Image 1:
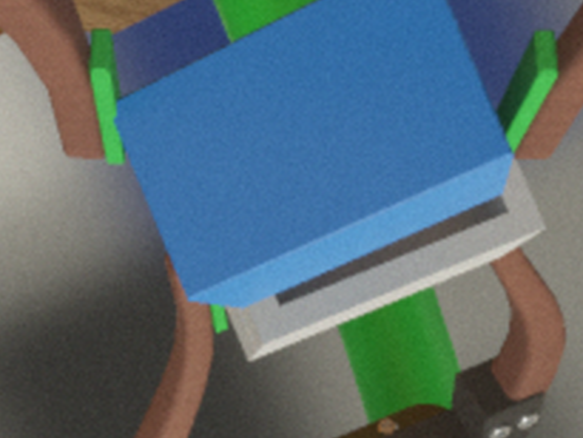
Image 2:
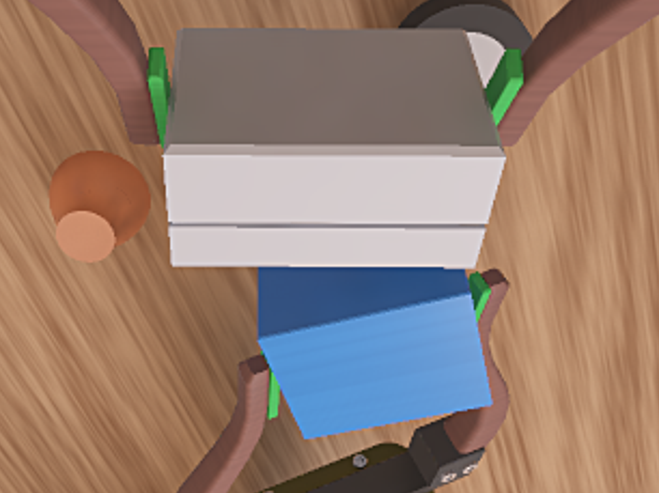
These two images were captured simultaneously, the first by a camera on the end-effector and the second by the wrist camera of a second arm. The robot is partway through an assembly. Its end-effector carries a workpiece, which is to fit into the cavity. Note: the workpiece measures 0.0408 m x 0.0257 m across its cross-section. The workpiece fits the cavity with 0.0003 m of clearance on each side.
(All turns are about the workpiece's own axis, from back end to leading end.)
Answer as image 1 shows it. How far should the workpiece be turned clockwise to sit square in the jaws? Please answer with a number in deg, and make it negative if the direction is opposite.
23
